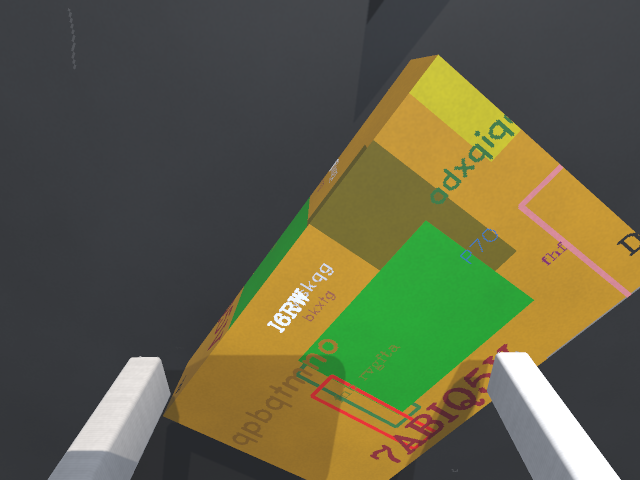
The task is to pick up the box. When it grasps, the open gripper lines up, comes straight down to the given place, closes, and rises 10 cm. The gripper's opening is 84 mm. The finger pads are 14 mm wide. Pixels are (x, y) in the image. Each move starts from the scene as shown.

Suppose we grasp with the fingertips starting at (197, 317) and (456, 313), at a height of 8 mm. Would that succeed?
No.

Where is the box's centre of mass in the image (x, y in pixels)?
(379, 323)

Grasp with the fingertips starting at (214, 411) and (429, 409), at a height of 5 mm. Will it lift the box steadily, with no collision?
No
